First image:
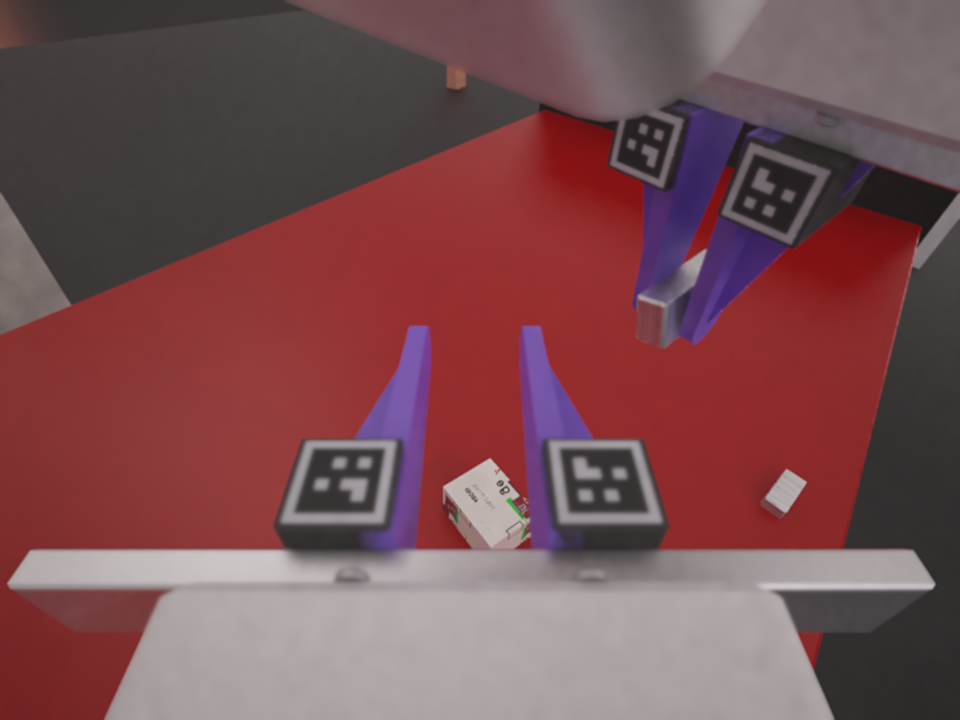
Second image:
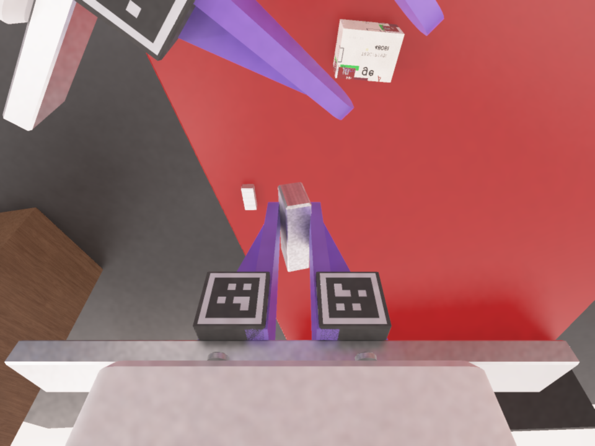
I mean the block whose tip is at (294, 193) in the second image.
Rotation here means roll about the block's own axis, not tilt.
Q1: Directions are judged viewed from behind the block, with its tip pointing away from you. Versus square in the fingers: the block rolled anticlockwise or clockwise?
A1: clockwise
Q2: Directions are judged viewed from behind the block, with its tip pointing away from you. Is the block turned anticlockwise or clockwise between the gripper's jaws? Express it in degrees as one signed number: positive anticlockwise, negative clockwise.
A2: -13.9
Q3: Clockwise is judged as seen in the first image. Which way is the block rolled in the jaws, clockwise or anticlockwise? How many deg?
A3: 13.9 degrees anticlockwise
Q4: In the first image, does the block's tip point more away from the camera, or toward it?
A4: toward
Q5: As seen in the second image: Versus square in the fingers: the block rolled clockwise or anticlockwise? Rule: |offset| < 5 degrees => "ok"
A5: anticlockwise
